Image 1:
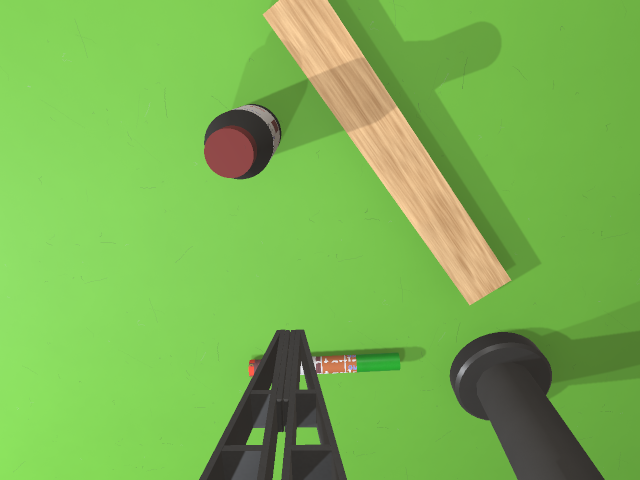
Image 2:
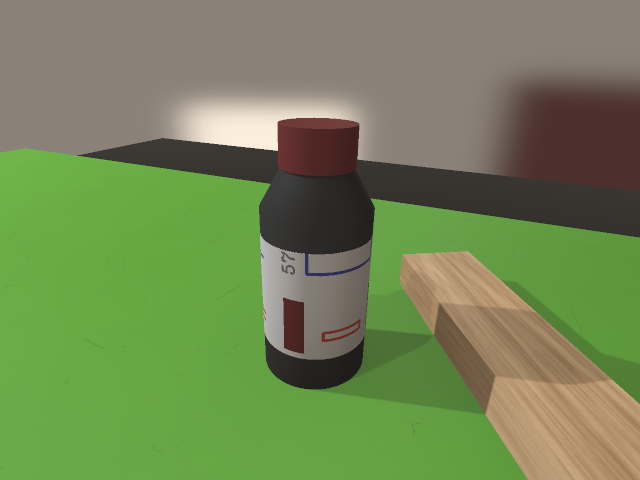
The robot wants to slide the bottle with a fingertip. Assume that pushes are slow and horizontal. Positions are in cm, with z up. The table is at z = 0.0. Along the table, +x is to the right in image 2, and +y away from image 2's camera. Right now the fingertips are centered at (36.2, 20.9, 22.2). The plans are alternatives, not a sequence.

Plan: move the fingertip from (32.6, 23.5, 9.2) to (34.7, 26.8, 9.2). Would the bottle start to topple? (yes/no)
yes

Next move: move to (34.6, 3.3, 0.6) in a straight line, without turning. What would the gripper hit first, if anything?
The marker

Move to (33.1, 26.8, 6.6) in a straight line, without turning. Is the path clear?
No
